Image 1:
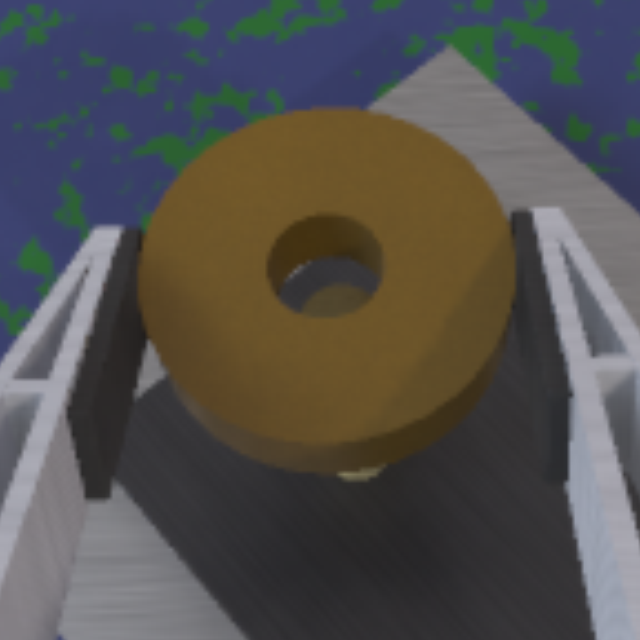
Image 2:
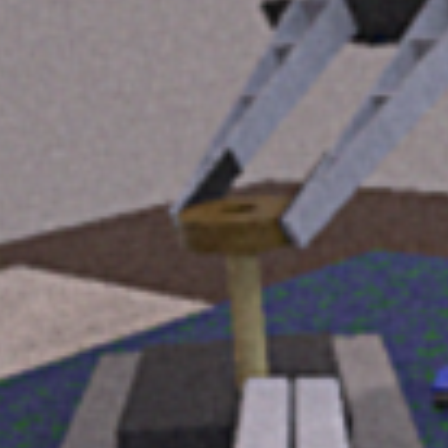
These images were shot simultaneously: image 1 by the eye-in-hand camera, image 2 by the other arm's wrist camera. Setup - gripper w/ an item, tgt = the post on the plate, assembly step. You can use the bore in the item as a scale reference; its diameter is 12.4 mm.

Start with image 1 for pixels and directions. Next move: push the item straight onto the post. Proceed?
Yes. It's lined up and straight, so slide it straight on.

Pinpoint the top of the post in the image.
(340, 323)

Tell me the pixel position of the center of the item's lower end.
(332, 306)

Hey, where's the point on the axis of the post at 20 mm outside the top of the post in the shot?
(330, 244)

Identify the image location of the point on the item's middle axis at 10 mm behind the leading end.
(325, 265)

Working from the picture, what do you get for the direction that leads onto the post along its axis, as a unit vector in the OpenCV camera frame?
[0.05, 0.40, 0.91]

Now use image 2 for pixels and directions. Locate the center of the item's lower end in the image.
(242, 240)

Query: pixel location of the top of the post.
(241, 254)

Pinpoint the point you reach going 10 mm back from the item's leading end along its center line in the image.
(239, 209)

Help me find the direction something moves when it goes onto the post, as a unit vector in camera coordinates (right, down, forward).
[0.07, 0.97, 0.23]

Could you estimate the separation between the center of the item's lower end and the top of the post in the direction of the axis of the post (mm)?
5 mm

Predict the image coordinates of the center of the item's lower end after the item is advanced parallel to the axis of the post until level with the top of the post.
(243, 254)

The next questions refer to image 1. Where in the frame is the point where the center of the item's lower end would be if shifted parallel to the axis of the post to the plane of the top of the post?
(334, 323)
